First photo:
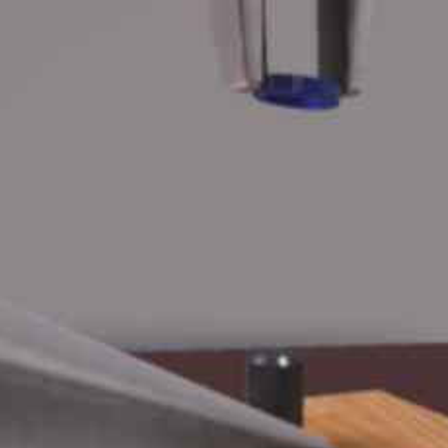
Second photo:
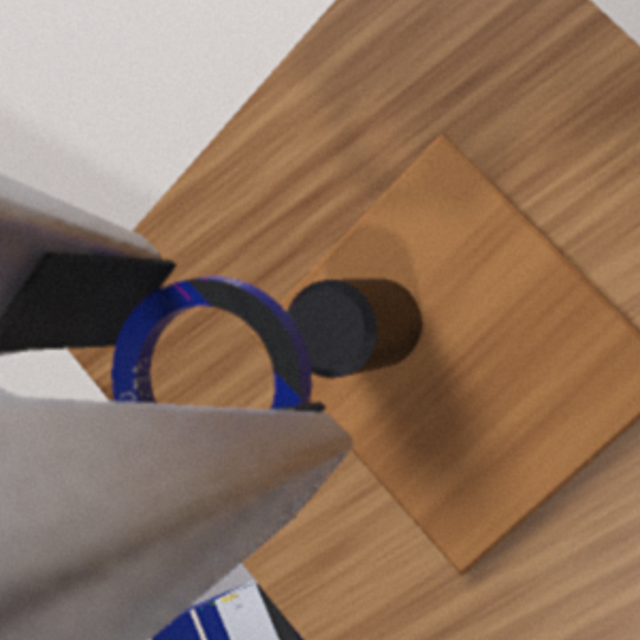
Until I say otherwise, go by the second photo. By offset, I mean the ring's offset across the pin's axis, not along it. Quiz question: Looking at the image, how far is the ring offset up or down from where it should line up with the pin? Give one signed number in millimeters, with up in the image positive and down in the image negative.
-4 mm

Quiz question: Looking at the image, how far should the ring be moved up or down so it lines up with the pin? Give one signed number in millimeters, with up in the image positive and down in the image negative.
+4 mm

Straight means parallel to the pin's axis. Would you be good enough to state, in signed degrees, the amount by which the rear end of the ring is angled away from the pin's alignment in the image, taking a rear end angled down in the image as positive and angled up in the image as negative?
+3°

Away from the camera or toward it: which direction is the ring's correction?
Away from the camera.

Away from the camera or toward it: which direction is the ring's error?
Toward the camera.

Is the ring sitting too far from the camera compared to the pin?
No

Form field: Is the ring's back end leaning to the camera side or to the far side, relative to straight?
The back end leans 3° to the camera side.

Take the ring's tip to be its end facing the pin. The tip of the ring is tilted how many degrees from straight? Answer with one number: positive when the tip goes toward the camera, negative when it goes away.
-3°

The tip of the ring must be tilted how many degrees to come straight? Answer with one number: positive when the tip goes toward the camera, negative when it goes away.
+3°
